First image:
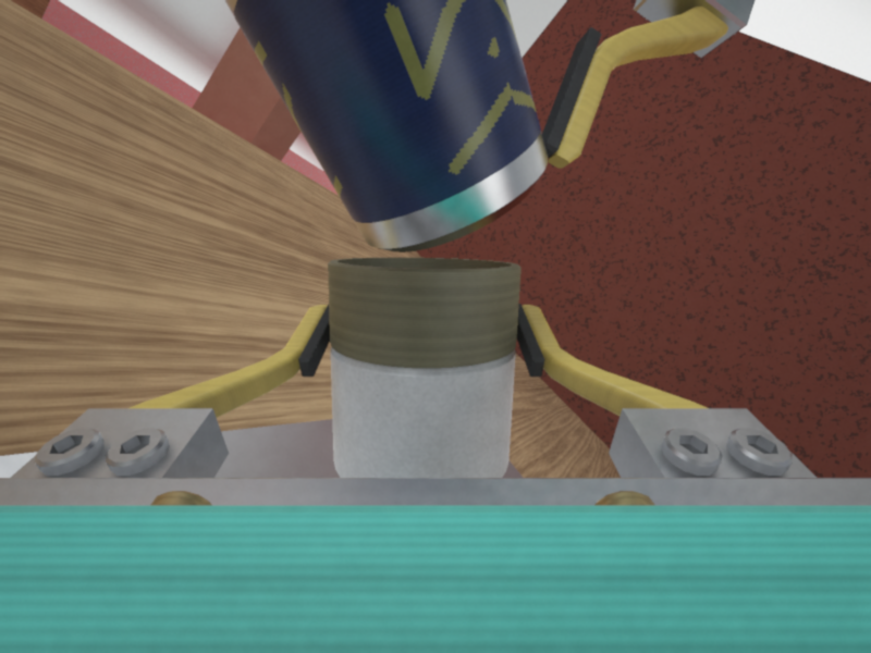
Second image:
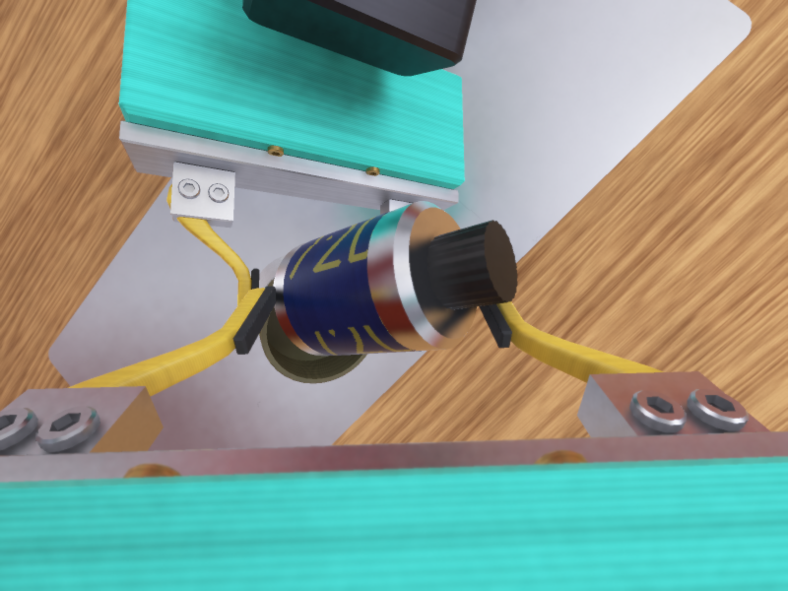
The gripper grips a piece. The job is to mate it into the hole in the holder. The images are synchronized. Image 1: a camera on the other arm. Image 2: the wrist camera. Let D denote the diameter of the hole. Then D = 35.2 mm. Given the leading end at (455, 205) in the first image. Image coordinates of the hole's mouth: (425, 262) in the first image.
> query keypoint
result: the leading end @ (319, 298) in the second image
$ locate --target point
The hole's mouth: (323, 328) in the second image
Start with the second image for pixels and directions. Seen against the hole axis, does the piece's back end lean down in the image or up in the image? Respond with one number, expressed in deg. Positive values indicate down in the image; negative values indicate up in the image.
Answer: -17
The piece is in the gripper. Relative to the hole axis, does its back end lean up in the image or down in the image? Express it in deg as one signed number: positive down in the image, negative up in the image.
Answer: -17
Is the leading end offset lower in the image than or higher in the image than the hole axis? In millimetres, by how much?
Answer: 13.1 mm higher
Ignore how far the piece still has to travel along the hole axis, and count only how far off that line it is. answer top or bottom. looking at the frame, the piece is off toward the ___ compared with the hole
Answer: top
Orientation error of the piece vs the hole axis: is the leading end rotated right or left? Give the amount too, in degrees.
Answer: 28 deg left
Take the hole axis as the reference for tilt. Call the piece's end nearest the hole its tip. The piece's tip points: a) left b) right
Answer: a
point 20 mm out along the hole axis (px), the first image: (427, 159)
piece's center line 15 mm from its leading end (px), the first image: (416, 114)
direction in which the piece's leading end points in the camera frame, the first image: [0.41, 0.76, 0.51]
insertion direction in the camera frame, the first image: [-0.02, 0.98, 0.19]
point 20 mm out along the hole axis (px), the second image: (341, 351)
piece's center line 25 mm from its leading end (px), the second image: (385, 285)
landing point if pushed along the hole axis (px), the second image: (311, 290)
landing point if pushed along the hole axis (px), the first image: (453, 266)
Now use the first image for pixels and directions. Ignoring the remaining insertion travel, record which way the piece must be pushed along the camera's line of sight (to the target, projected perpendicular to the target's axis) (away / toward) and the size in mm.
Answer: Away, 12.4 mm
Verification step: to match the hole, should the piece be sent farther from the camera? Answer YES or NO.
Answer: YES
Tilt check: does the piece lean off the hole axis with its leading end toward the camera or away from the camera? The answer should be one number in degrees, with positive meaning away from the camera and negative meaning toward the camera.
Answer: +24
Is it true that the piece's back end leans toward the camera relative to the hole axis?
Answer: yes
